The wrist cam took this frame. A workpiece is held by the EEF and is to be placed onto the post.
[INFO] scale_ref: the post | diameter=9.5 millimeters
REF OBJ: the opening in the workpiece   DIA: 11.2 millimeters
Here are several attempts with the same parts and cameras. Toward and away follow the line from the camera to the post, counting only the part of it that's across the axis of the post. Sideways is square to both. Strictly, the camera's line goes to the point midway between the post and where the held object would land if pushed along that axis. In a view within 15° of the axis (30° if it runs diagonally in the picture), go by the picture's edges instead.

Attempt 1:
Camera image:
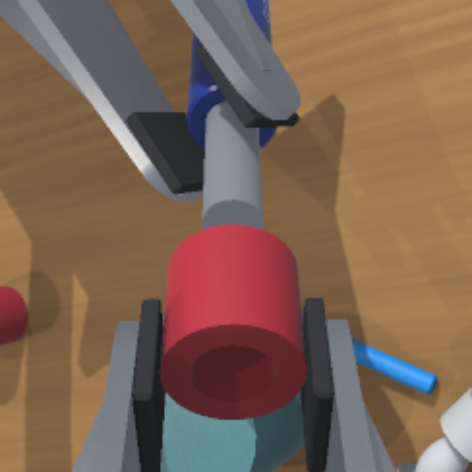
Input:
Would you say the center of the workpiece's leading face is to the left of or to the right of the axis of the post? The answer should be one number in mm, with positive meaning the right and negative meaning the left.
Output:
0.0
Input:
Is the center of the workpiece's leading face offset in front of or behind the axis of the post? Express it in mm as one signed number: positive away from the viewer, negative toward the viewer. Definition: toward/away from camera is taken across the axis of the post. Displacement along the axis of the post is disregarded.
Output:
0.0
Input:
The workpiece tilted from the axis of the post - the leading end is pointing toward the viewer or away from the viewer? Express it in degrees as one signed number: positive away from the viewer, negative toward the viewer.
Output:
0
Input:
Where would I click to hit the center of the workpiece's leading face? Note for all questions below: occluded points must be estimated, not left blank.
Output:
(232, 272)
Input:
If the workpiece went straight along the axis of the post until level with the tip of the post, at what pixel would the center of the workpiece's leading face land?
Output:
(232, 223)

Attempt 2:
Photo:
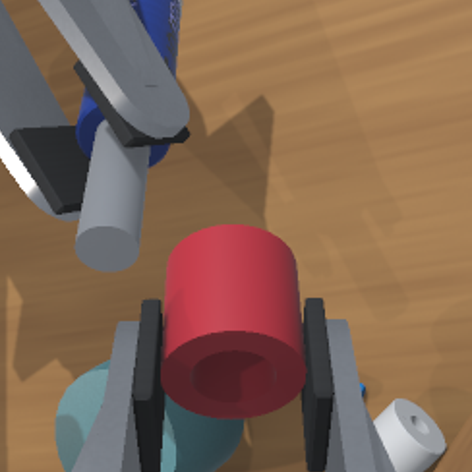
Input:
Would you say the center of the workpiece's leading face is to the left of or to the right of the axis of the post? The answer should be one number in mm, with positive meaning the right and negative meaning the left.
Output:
18.4
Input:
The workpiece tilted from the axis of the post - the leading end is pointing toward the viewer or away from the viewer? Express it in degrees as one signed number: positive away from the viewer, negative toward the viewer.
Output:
-2
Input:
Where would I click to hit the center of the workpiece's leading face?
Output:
(231, 269)
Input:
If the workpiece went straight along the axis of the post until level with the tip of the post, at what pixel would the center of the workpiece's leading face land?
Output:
(231, 247)

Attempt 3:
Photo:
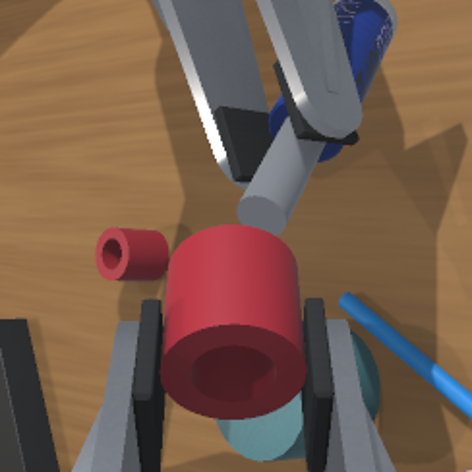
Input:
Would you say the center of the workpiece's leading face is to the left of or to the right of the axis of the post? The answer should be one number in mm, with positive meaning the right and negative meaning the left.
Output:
0.1
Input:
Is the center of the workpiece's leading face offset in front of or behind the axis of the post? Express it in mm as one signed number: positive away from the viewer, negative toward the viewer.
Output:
-14.7
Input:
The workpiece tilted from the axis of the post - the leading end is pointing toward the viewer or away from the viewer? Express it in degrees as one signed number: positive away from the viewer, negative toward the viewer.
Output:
8
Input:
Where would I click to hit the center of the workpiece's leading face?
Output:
(232, 272)
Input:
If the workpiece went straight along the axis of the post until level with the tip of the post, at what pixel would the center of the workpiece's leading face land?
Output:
(290, 161)

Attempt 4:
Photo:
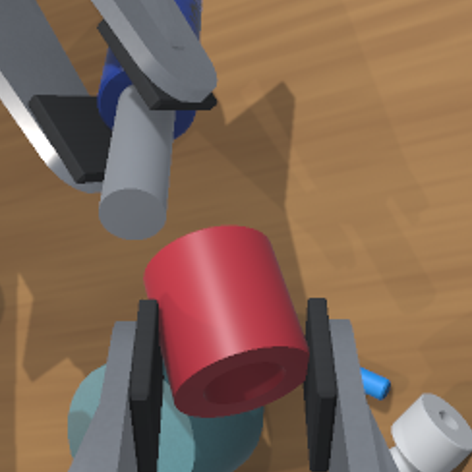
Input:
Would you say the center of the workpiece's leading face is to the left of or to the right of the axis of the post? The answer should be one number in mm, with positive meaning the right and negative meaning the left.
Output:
11.2
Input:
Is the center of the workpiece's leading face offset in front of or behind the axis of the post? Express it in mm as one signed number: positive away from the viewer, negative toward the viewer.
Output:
5.2
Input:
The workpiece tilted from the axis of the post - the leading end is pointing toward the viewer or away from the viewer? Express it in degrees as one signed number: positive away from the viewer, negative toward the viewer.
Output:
-13
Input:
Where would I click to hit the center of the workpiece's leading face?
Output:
(208, 264)
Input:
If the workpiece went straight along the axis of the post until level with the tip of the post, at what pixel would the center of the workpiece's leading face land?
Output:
(208, 248)

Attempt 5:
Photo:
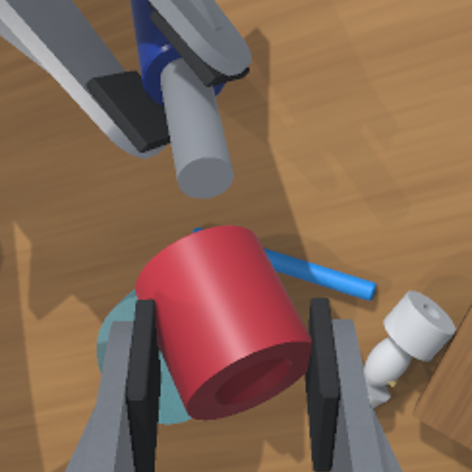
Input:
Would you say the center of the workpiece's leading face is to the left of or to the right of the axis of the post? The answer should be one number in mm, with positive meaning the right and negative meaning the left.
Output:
-3.8
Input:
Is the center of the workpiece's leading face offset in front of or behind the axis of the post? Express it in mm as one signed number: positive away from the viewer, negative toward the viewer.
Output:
-7.5
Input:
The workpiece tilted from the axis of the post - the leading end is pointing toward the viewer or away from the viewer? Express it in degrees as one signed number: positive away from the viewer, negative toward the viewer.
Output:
-12
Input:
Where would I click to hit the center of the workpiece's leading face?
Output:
(197, 266)
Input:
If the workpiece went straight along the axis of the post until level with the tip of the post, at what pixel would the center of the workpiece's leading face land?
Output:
(176, 149)

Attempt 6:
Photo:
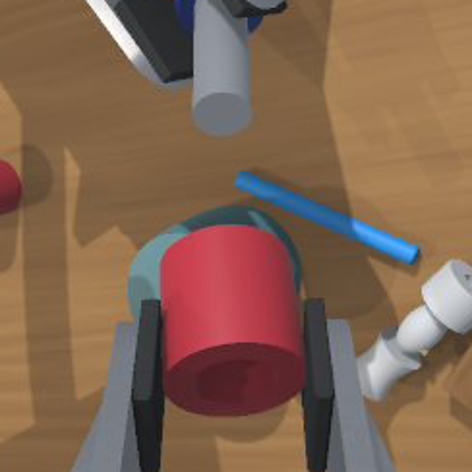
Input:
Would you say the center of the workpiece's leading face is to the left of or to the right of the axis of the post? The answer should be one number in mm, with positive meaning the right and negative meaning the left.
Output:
0.0
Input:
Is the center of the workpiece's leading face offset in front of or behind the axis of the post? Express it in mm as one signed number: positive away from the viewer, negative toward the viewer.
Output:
5.3
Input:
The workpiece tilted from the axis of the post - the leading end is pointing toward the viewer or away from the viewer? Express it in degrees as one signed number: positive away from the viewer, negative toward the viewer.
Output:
0
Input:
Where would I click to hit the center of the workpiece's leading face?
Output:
(225, 265)
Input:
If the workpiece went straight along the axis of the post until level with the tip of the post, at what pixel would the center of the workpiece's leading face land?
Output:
(223, 138)

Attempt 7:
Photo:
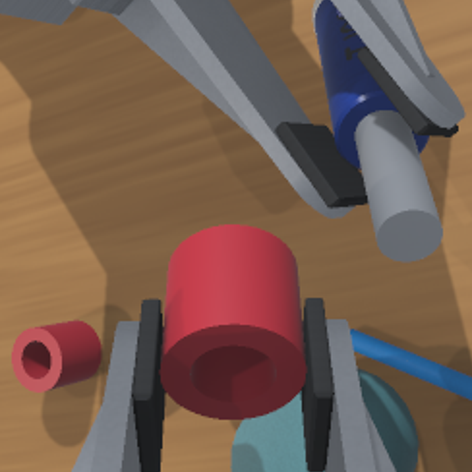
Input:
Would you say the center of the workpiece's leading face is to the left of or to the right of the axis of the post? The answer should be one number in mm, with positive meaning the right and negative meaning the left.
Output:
-26.0
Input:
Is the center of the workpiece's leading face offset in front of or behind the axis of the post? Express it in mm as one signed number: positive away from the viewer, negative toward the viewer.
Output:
2.1
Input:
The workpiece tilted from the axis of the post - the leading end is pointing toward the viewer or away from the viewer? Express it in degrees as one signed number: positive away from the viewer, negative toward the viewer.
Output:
-3
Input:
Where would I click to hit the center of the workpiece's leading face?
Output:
(232, 272)
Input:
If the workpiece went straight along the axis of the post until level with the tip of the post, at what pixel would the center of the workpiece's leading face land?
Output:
(232, 269)
